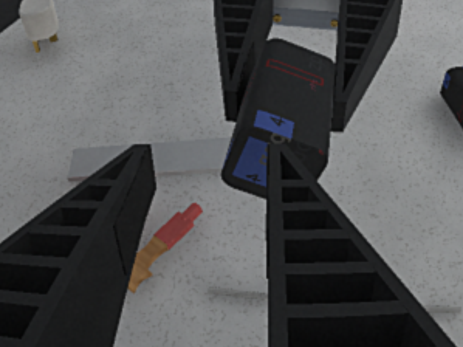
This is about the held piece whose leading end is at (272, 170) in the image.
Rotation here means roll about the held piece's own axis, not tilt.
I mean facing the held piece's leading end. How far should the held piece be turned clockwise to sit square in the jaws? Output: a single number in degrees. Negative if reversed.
-19
